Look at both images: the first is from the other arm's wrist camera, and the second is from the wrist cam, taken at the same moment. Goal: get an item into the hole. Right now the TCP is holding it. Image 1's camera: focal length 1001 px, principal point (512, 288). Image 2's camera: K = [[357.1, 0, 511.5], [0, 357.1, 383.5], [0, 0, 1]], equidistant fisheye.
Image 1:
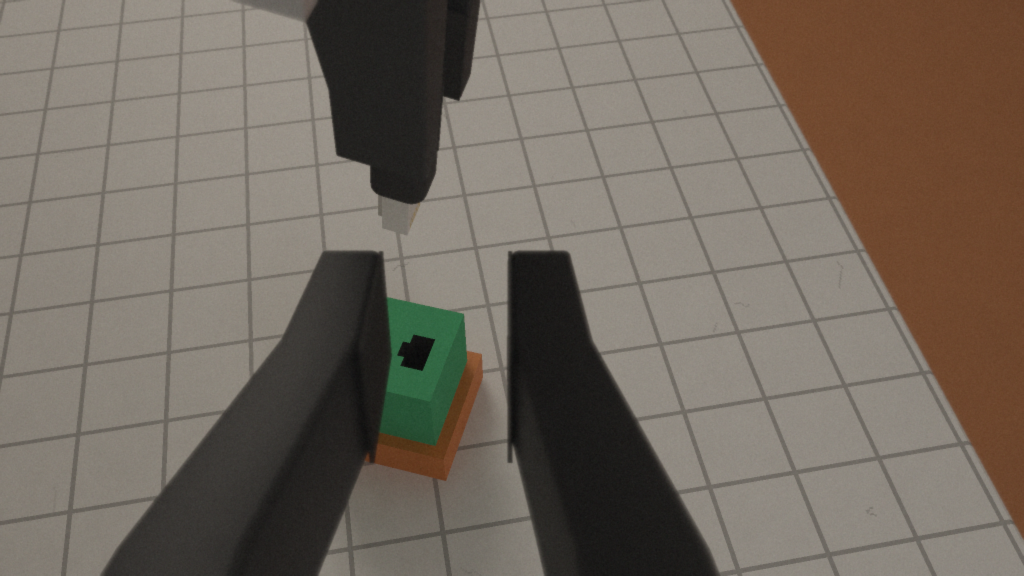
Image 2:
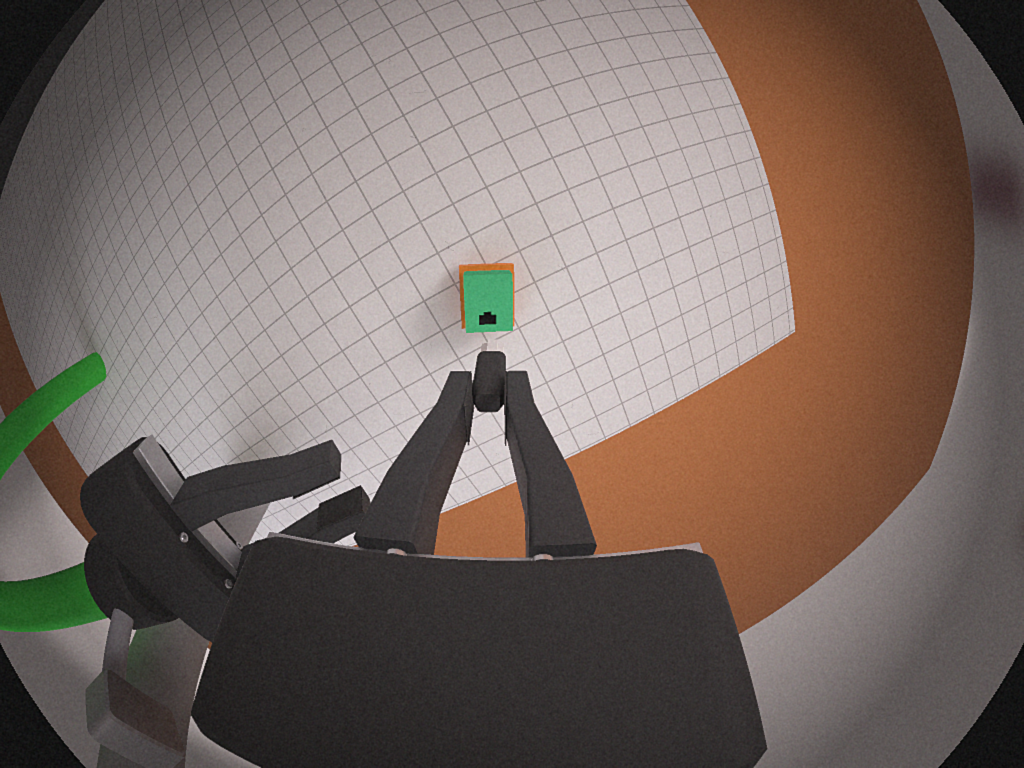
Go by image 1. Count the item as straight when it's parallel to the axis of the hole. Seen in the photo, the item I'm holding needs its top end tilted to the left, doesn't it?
Yes

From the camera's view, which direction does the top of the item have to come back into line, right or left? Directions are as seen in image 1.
Left

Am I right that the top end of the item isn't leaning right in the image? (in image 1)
No

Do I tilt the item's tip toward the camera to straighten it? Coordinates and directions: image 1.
Yes.

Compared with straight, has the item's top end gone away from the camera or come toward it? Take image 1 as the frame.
Toward

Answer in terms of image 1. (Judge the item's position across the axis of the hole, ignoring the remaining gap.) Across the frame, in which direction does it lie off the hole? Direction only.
right

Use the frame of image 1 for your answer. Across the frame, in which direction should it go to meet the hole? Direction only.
left
